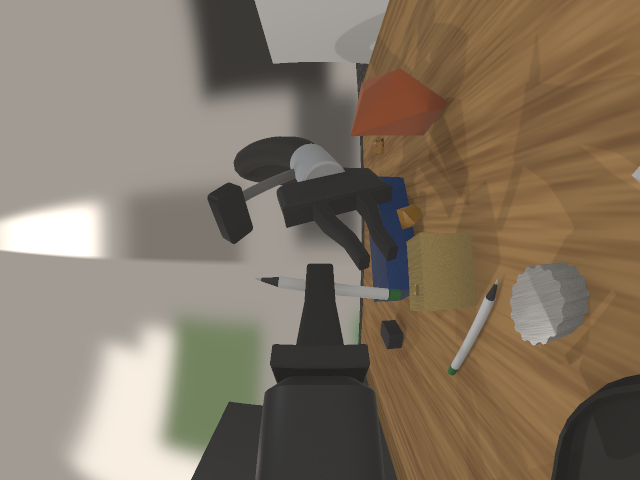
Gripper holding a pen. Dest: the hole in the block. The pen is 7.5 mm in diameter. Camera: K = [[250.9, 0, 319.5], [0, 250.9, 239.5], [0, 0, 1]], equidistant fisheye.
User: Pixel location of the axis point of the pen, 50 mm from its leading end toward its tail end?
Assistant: (326, 288)

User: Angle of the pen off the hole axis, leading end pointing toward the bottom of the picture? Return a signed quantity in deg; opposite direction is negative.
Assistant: 7

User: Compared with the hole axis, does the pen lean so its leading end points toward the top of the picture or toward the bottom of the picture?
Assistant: Down

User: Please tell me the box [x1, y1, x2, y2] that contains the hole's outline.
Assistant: [414, 284, 418, 296]

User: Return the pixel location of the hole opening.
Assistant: (416, 290)

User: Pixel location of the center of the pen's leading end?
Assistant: (399, 295)

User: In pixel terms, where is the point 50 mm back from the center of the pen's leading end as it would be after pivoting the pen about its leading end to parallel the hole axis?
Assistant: (325, 297)

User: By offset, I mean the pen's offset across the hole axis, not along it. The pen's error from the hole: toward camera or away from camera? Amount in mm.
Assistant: Toward camera, 4.7 mm.

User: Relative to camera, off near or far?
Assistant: Near

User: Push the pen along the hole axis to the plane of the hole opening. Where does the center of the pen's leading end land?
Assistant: (419, 294)

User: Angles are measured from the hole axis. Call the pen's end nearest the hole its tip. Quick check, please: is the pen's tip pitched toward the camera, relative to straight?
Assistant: No

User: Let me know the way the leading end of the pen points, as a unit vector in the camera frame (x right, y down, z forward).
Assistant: [0.99, 0.14, 0.09]

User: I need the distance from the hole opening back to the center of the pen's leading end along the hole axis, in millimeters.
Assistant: 14.3 mm
